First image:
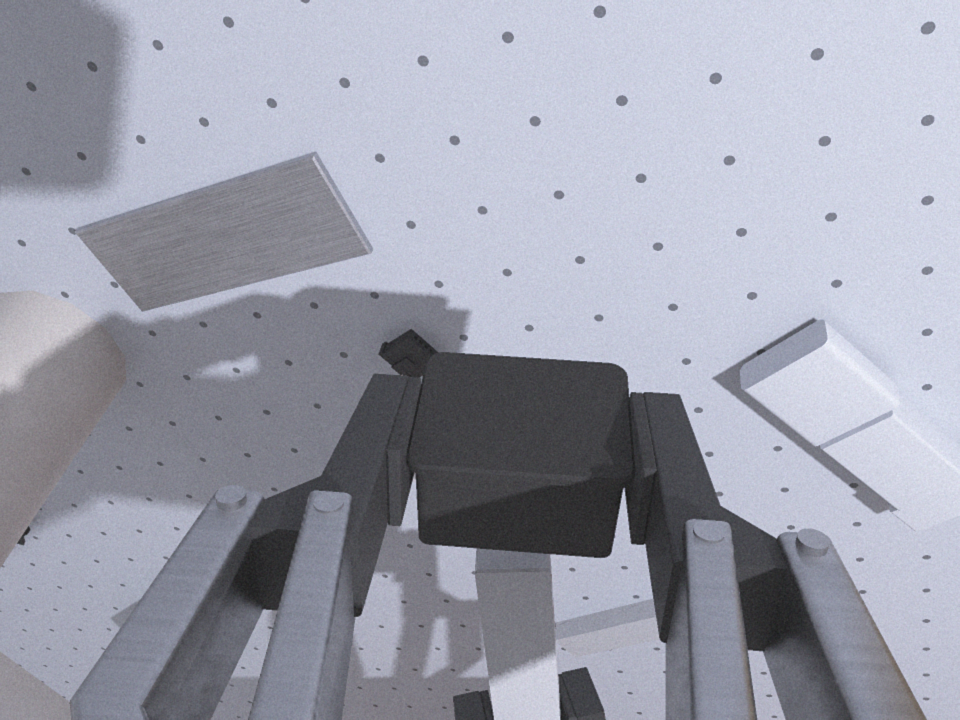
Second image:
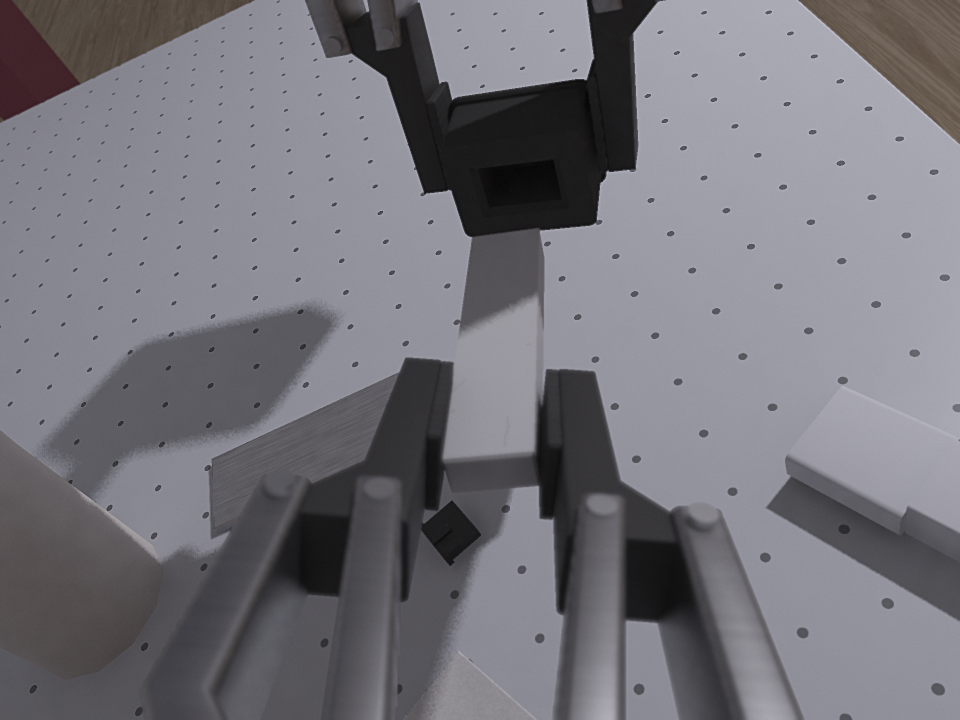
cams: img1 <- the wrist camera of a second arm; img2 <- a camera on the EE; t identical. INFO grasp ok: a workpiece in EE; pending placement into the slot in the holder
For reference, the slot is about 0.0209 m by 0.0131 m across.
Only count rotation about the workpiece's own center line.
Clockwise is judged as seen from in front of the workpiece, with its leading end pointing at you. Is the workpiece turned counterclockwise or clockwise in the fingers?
clockwise
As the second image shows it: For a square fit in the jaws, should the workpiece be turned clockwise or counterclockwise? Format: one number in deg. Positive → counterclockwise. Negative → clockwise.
-14
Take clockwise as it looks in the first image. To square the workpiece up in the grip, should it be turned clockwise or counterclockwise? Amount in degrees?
counterclockwise, 14°
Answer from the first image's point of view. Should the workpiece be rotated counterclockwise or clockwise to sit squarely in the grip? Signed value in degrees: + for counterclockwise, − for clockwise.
14
